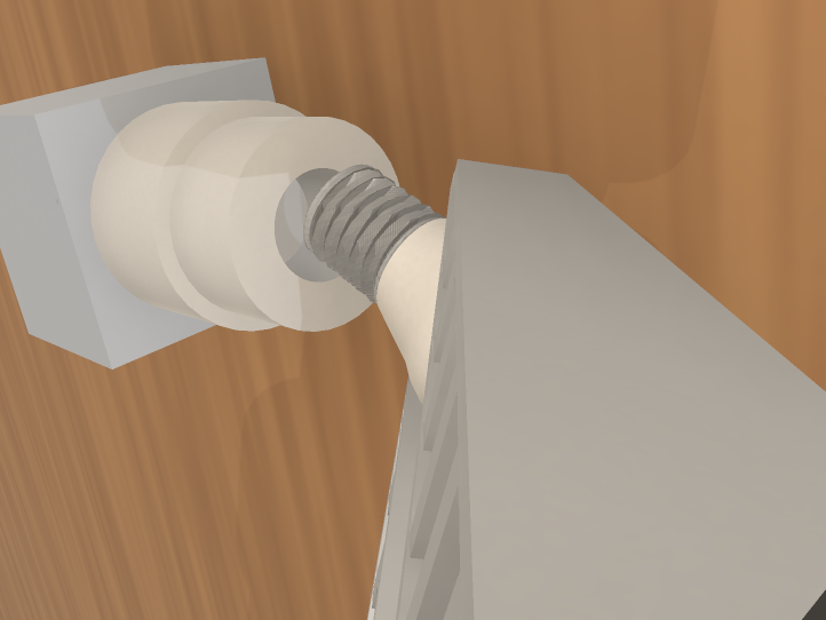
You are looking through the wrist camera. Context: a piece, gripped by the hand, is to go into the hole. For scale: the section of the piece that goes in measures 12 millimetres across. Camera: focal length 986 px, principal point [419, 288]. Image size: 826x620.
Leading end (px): [340, 208]
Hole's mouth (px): [322, 225]
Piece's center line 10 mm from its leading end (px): [404, 257]
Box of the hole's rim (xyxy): [274, 168, 366, 282]
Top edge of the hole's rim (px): [329, 168]
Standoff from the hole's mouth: 3.9 mm
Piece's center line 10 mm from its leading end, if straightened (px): [399, 215]
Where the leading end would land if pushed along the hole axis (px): [320, 206]

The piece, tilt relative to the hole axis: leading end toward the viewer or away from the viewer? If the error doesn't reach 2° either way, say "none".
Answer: Toward

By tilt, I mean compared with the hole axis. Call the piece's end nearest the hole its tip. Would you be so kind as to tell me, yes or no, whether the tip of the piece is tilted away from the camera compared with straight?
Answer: No

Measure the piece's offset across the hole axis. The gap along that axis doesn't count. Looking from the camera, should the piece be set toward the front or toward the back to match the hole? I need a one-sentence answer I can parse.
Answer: It should be set toward the back.
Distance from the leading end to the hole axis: 2.2 mm
